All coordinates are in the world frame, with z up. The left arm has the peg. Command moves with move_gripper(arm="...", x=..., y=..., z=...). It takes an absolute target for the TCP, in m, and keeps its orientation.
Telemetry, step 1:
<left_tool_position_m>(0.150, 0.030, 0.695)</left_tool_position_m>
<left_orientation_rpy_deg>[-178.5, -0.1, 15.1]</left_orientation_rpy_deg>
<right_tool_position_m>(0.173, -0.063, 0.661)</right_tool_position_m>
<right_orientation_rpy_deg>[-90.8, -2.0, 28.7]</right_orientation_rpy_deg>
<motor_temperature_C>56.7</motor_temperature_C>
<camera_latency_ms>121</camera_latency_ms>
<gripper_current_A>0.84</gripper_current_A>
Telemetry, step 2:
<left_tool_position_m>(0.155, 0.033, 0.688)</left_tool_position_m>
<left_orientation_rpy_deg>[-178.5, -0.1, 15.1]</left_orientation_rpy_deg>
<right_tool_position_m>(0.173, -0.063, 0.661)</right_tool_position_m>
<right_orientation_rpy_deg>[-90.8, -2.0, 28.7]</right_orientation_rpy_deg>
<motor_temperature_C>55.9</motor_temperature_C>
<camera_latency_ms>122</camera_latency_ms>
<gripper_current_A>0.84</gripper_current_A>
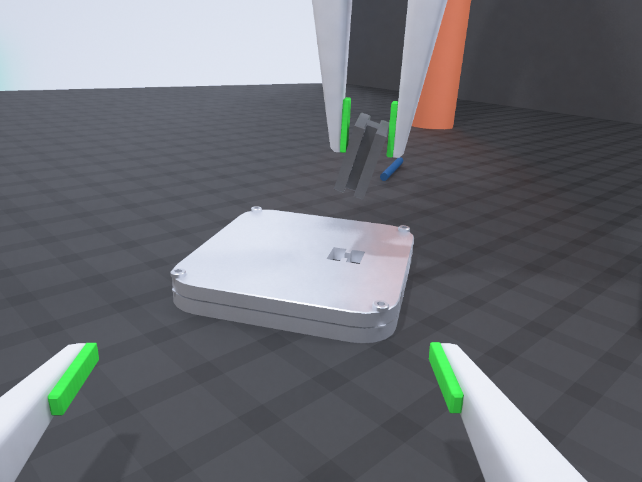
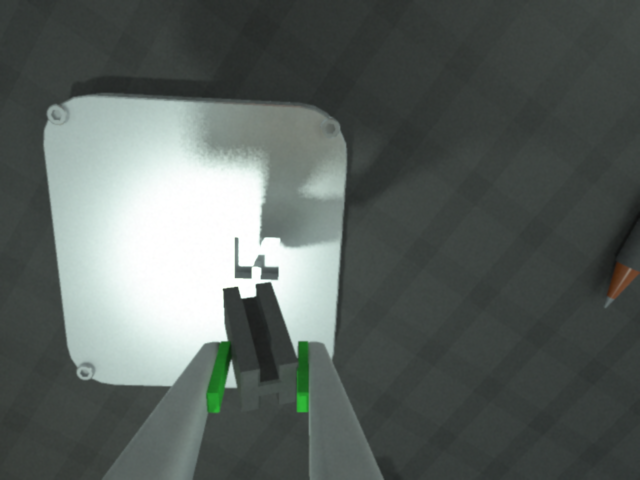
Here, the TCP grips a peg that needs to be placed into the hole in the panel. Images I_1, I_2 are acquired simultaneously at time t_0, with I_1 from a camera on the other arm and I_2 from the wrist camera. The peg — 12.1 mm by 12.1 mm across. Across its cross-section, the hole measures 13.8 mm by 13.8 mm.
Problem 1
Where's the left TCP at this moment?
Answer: (0.155, 0.033, 0.688)
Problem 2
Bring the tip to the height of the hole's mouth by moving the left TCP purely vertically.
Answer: move_gripper(arm="left", x=0.155, y=0.033, z=0.659)
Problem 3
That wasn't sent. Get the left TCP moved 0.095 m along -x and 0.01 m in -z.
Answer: move_gripper(arm="left", x=0.060, y=0.033, z=0.678)
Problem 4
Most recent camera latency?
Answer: 122 ms
